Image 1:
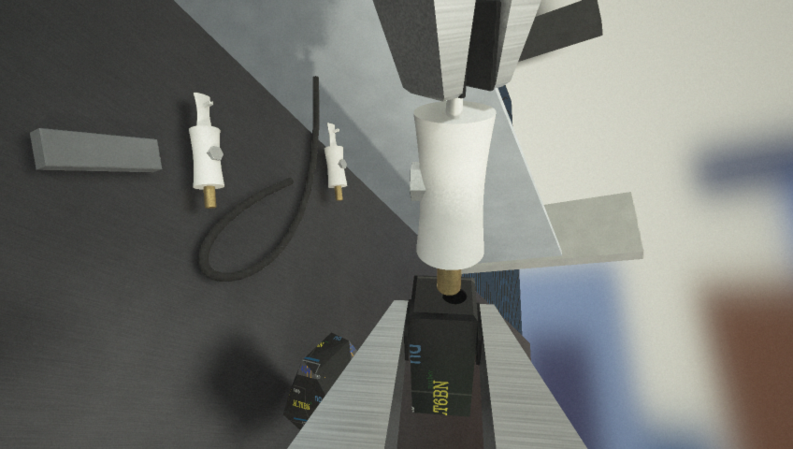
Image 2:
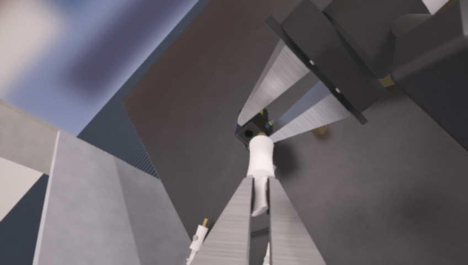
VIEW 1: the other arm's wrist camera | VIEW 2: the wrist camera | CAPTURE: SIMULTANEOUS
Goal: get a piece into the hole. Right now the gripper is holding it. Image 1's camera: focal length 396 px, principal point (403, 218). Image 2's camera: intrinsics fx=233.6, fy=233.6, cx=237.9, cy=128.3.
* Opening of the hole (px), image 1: (454, 295)
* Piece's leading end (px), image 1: (448, 287)
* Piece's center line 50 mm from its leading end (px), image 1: (453, 140)
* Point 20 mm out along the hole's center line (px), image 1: (456, 252)
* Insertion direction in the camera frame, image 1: [0.03, 0.86, 0.51]
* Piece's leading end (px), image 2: (261, 135)
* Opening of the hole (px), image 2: (249, 133)
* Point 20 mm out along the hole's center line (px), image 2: (247, 145)
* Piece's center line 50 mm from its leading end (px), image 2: (260, 173)
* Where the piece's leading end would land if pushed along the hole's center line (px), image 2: (261, 126)
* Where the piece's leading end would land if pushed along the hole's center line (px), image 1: (447, 325)
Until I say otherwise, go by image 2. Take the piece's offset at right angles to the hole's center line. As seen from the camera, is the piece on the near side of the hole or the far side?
near
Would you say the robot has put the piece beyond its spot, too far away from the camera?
No
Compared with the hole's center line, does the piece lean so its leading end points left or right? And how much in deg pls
0.0 deg
